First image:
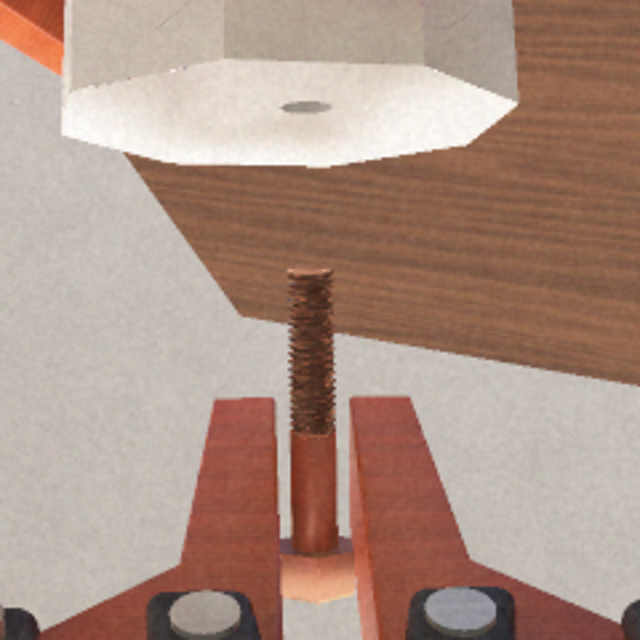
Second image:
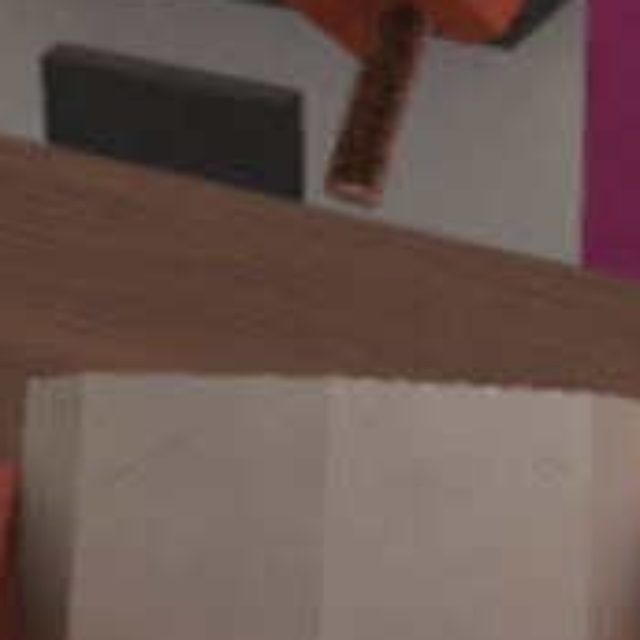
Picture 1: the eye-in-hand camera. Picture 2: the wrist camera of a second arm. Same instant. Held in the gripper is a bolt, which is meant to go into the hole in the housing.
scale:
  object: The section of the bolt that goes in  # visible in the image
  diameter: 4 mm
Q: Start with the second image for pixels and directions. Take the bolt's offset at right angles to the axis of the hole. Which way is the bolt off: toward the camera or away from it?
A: Away from the camera, 2.5 mm.

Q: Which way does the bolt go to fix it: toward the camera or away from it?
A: Toward the camera, 2.5 mm.

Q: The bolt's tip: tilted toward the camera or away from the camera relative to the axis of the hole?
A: toward

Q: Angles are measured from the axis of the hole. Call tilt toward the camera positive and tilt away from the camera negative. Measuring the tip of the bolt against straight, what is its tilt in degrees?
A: +8°

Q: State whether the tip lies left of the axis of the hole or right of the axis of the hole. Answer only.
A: right

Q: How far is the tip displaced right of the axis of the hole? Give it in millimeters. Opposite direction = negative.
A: +4.5
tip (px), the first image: (310, 267)
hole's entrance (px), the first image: (306, 107)
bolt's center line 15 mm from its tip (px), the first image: (313, 449)
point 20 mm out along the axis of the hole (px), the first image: (312, 354)
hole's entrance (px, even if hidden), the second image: (271, 390)
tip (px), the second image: (350, 197)
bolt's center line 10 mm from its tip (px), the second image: (392, 55)
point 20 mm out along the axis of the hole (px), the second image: (285, 70)
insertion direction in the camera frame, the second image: [-0.04, 0.97, -0.22]
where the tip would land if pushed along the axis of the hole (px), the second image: (343, 395)
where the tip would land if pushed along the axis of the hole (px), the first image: (307, 122)
